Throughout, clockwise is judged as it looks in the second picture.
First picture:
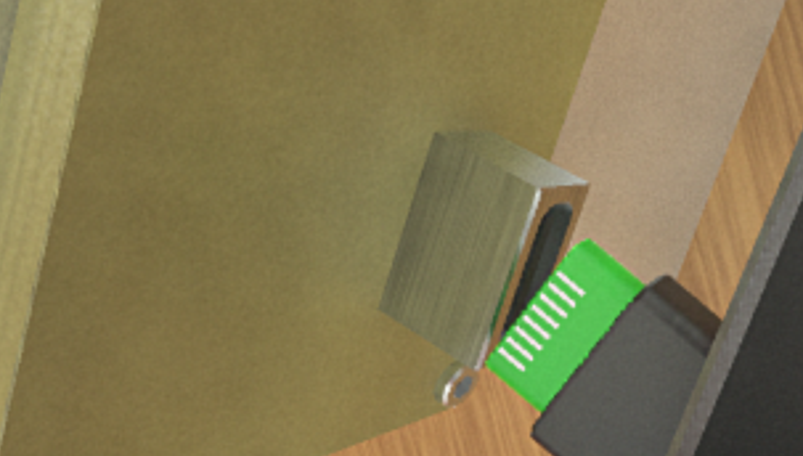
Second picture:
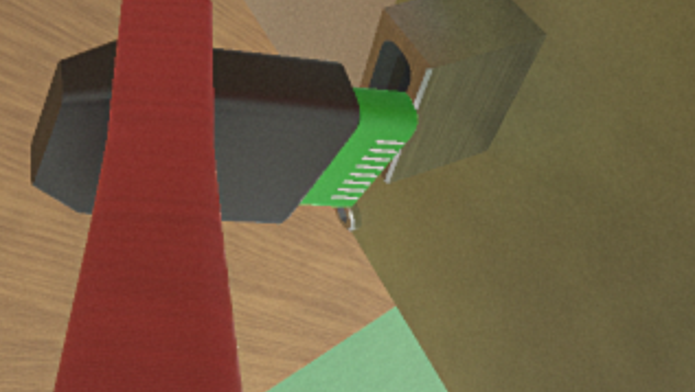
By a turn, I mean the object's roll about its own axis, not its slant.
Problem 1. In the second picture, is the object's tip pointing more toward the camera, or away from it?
away
